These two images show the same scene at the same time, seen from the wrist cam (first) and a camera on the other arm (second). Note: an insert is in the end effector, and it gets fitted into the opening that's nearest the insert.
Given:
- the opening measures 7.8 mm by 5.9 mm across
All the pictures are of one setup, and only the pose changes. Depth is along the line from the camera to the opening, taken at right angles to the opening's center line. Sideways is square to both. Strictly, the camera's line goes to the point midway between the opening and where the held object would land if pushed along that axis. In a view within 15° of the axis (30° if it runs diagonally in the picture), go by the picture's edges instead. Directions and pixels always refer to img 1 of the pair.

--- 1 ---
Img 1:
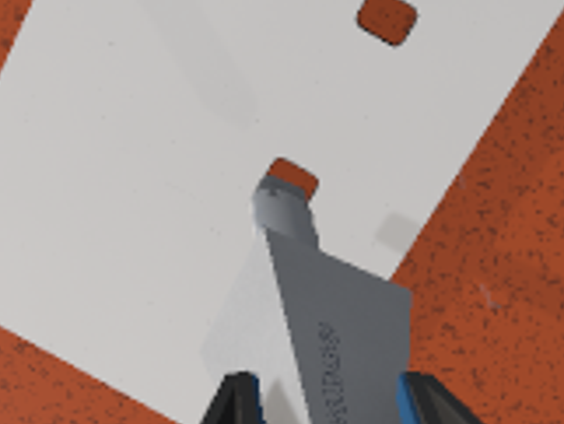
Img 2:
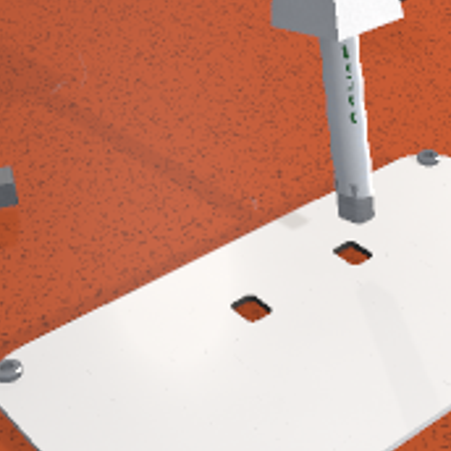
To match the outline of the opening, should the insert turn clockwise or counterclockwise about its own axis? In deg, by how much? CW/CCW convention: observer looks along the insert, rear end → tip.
3.1° clockwise

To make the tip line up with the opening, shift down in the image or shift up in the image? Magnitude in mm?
0.5 mm down

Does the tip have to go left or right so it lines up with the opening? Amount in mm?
1.2 mm right
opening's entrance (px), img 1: [289, 184]

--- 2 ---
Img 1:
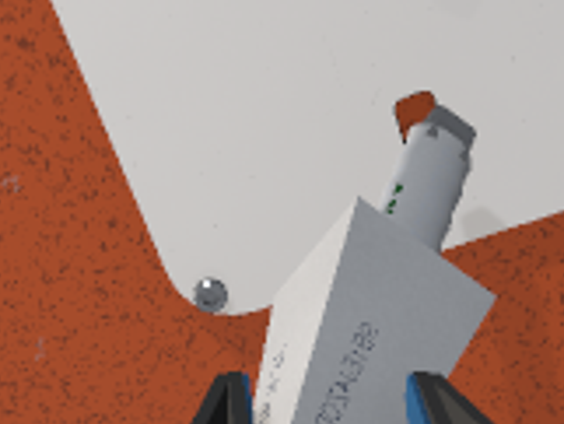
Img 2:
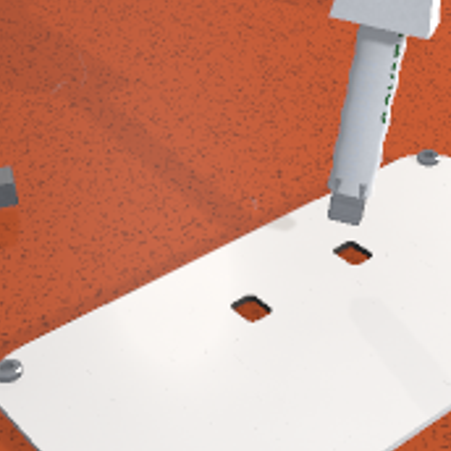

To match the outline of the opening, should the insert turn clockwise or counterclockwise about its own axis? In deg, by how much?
36.8° clockwise

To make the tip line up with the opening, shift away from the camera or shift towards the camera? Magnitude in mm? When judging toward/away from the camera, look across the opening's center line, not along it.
1.3 mm away

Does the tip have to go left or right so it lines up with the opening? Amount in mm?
3.6 mm left
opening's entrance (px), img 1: [419, 120]

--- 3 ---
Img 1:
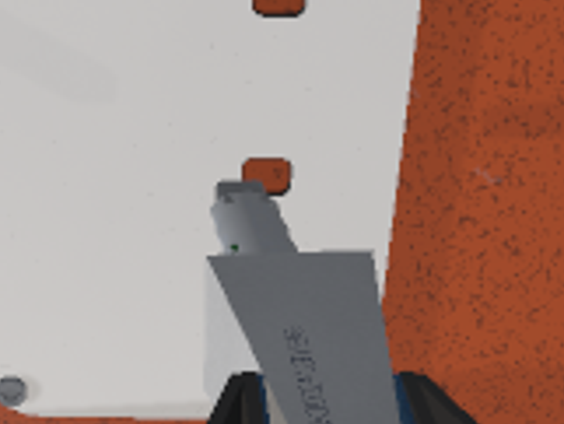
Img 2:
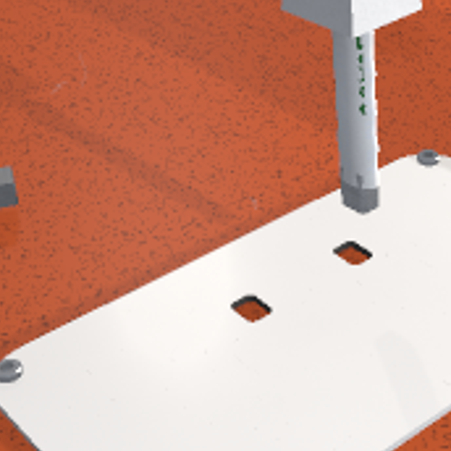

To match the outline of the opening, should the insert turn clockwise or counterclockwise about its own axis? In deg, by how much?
1.9° clockwise

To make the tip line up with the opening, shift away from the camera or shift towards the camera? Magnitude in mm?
4.9 mm away

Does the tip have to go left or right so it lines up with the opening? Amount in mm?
5.0 mm right
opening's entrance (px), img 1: [266, 177]

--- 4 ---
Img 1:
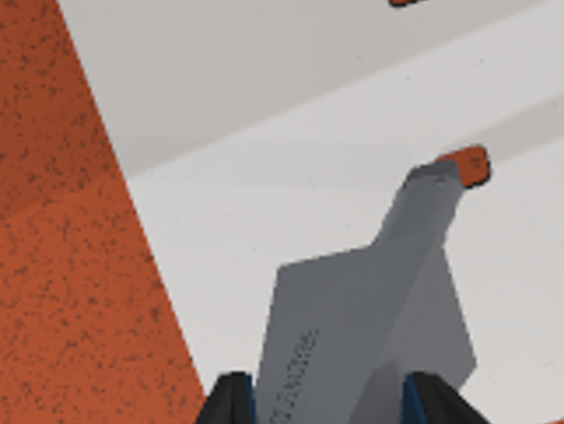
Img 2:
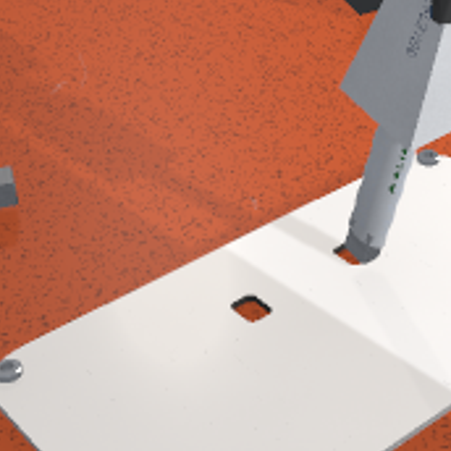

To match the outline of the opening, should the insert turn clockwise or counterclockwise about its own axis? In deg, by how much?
0.9° clockwise

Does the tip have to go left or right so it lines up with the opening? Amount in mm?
3.9 mm right
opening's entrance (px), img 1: [462, 170]
